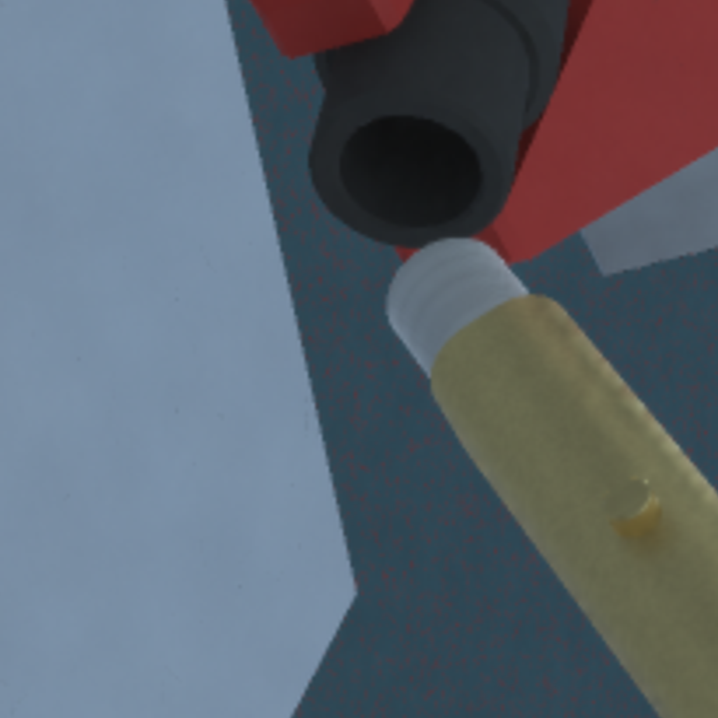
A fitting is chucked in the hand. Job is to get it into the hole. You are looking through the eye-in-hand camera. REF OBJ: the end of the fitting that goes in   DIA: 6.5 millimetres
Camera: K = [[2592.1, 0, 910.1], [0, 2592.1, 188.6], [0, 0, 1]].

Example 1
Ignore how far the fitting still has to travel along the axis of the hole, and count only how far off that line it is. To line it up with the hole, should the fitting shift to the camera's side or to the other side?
the camera's side
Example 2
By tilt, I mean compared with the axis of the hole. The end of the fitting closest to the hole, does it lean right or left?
It leans left.
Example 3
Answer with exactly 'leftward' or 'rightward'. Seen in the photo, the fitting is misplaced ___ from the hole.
rightward
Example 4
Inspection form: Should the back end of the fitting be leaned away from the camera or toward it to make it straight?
The back end should be leaned 12° away from the camera.
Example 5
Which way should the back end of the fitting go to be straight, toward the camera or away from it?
Away from the camera, by 12°.
